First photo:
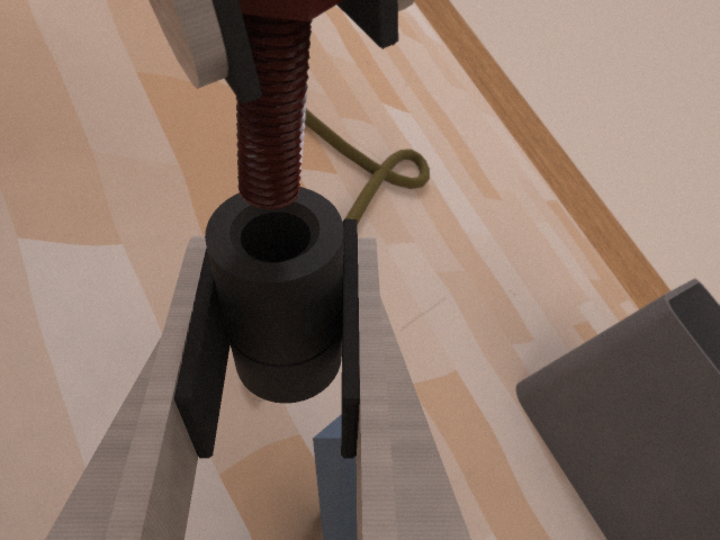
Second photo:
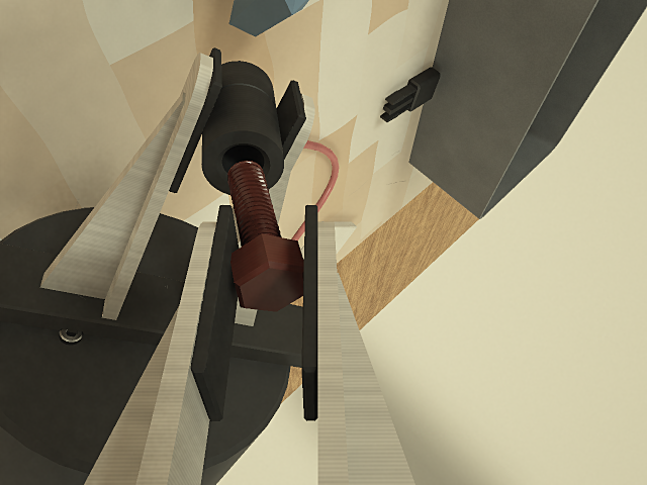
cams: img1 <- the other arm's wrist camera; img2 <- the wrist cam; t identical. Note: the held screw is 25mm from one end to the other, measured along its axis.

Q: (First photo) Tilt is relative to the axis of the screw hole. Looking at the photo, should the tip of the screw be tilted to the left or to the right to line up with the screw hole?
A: To the right.

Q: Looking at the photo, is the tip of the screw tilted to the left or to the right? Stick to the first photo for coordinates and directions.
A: To the left.

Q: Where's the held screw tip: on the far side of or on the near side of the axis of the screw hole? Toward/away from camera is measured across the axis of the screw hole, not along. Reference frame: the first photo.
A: Far side

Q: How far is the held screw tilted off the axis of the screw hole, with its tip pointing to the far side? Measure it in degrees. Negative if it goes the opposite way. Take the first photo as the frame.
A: -1

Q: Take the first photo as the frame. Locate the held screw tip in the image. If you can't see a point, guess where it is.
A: (269, 190)

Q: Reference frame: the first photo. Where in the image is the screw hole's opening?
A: (275, 229)

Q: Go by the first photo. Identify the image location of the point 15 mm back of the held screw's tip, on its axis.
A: (273, 42)

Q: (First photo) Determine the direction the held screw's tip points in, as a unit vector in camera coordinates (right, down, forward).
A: [-0.13, 0.68, 0.72]

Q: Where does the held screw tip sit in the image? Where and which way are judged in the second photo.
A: (245, 174)

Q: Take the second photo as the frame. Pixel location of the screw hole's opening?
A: (243, 165)

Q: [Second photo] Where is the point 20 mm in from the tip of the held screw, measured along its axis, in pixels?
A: (267, 265)

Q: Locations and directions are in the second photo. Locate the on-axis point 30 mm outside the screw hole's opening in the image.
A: (252, 307)

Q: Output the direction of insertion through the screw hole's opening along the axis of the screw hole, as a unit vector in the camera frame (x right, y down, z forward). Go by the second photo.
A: [-0.14, -0.71, 0.69]

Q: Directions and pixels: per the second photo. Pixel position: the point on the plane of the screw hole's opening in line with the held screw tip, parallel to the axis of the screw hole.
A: (244, 159)

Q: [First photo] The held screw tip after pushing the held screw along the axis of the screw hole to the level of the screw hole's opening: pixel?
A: (272, 220)
